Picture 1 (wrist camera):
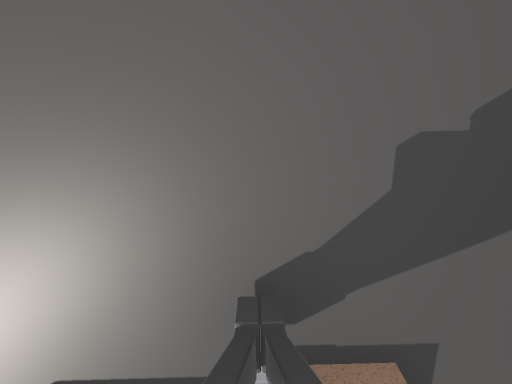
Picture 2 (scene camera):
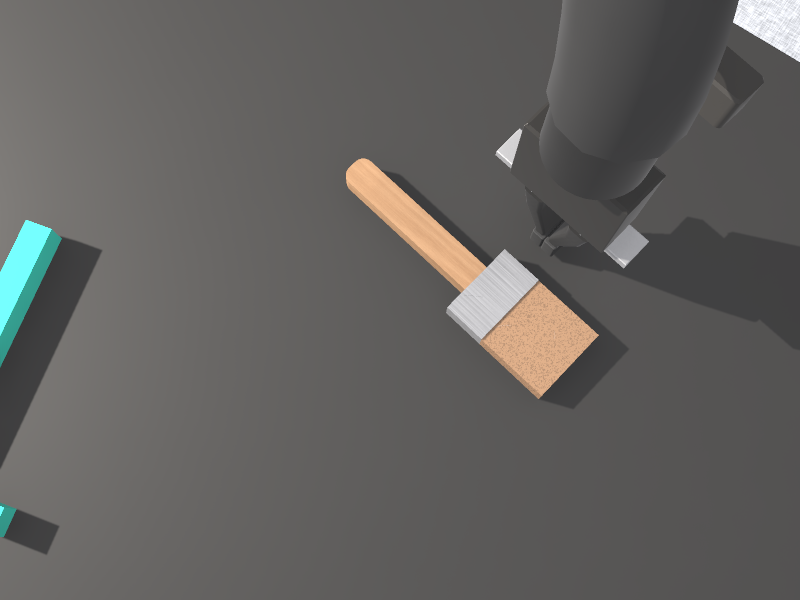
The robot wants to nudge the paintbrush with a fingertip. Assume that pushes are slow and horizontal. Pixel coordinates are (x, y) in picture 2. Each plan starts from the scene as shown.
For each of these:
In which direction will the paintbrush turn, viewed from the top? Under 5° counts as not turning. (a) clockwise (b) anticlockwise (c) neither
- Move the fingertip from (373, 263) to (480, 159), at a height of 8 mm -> a
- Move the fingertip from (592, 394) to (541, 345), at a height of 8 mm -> c
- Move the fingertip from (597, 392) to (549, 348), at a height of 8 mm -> c
